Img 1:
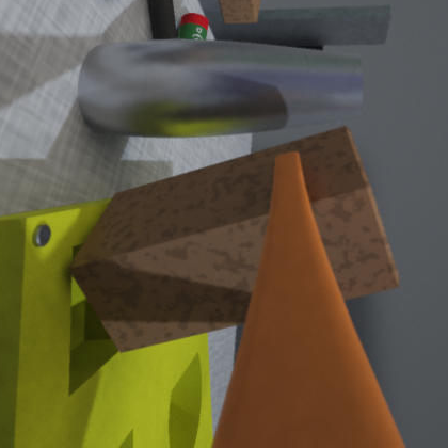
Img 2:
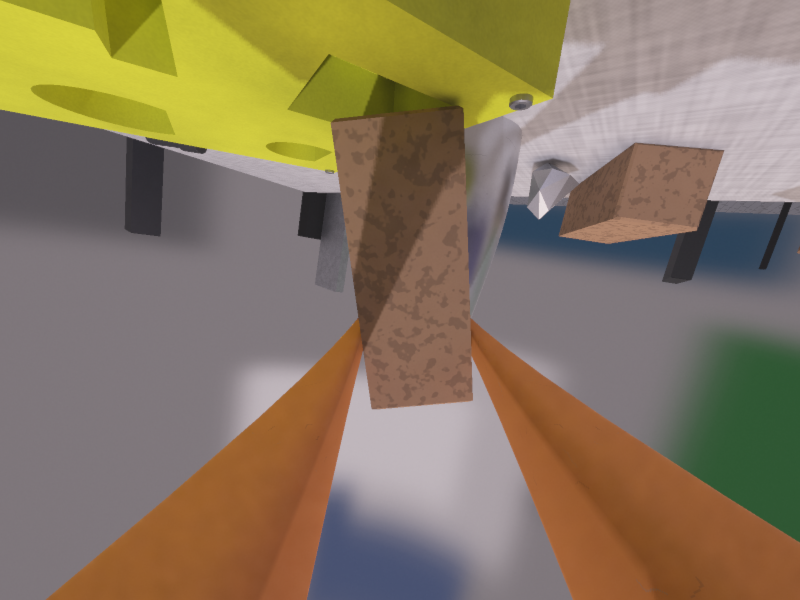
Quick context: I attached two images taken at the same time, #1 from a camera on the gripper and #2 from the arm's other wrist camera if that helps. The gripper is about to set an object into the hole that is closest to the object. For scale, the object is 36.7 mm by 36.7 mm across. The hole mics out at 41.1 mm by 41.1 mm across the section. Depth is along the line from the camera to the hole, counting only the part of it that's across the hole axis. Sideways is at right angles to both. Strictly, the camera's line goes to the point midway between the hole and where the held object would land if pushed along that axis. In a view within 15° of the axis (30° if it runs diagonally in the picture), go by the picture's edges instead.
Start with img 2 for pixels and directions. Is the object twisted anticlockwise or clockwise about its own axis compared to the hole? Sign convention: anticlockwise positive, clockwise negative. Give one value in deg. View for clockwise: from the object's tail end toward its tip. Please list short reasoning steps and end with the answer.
Across its tip, its midline runs from [345, 135] to [447, 125]
Matched to the hole, that would run from [349, 126] to [436, 133]
So it's rolled about 33° anticlockwise
So: 33
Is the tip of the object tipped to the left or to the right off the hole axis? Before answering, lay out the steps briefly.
Tip at [396, 130]
50 mm back along its center line: [409, 276]
If it were straight, that would be at [386, 277]
The difference has a component of 23.6 px to the right
At about 2.63 px/mm, that's 23.6 / 2.63 = 9.0 mm
Its tail end leans asin(9.0 / 50) = 10° that way, so its tip points to the left
So: left
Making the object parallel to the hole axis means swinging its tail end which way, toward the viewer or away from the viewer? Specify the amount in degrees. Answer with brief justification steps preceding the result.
If it were straight, the object would be seen about 73° from end-on
It's seen about 75° from end-on
Its tail end leans 75 - 73 = 2° away from the viewer, so its tip points toward the viewer
So: toward, 2°
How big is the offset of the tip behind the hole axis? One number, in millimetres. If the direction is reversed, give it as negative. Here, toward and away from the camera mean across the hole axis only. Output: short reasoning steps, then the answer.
Img 2: tip at [396, 130], hole at [369, 109]
Img 1: tip at [114, 267], hole at [106, 296]
Let g be the gap along the axis, d the offset away from img 2's camera, and s the offset to the right in img 2
s ≈ 9.2 mm
In img 2 it looks 4.7 mm out along the axis: 0.94 g + 0.34 d - 0.01 s = 4.7
In img 1 it looks -9.2 mm across the axis (down is positive): -0.68 d - 0.73 s = -9.2
Solving: g = 3.8 mm, d = 3.7 mm
So: 3.7
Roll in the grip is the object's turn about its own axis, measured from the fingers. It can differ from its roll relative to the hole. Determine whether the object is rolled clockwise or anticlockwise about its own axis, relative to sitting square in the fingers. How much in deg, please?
0°
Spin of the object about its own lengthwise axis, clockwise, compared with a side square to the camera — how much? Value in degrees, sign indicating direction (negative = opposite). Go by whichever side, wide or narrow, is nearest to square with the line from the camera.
1
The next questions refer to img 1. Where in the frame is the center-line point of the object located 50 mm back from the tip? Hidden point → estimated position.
[245, 232]
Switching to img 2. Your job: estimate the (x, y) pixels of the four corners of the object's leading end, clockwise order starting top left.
[335, 118], [458, 105], [440, 138], [353, 148]
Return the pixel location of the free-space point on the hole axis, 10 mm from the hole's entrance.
[367, 144]
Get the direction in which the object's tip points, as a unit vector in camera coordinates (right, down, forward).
[-0.10, -0.96, -0.27]
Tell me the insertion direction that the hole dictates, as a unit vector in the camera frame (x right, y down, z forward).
[0.08, -0.97, -0.23]
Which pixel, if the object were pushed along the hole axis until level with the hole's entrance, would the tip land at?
[397, 117]
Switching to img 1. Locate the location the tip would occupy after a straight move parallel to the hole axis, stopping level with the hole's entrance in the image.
[104, 267]
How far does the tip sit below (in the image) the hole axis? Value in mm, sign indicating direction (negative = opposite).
-9.3
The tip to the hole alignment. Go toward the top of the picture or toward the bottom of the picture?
down
